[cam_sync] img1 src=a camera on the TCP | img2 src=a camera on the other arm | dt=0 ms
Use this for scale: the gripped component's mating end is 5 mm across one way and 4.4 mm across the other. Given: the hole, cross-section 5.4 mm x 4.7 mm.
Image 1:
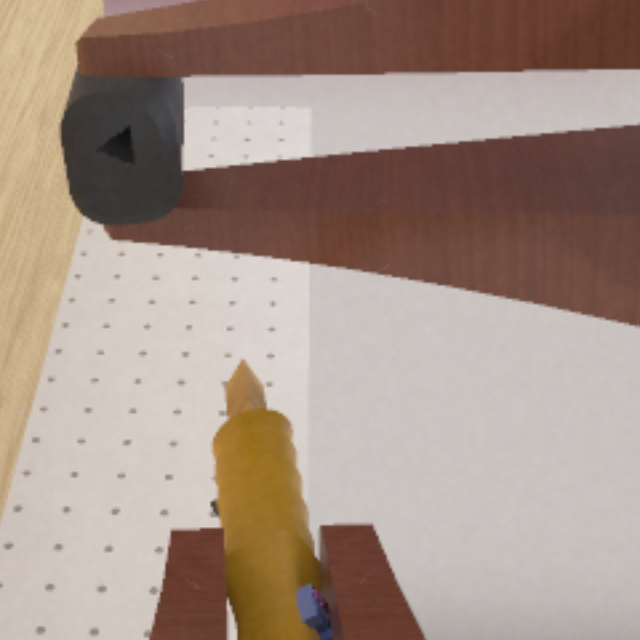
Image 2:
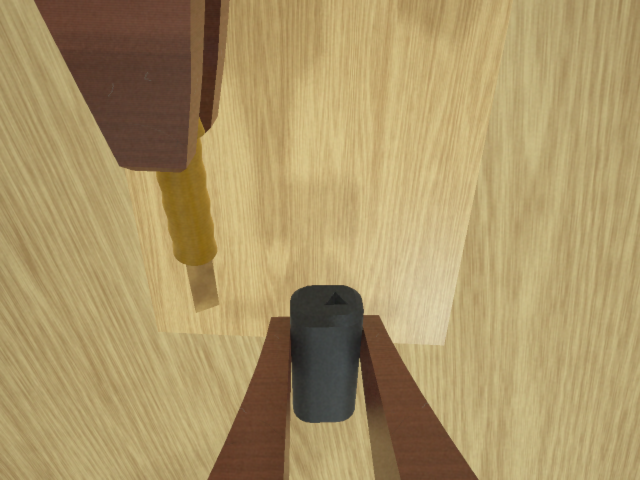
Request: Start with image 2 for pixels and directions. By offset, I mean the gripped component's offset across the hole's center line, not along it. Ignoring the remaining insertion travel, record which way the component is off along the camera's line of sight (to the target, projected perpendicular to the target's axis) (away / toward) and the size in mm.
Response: Toward, 10.3 mm

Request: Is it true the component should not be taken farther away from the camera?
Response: No

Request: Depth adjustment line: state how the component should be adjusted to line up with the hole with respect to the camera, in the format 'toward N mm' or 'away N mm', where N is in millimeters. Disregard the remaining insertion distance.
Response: away 10.3 mm

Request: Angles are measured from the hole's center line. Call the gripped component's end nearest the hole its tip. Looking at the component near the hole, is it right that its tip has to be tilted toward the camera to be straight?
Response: Yes

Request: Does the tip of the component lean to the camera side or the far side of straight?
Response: It leans to the far side, by 2°.

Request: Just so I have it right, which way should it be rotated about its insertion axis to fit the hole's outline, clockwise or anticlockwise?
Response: Clockwise

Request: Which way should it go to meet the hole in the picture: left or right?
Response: Right

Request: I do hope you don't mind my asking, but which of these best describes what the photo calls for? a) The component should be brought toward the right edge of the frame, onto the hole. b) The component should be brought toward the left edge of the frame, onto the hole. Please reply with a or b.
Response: a
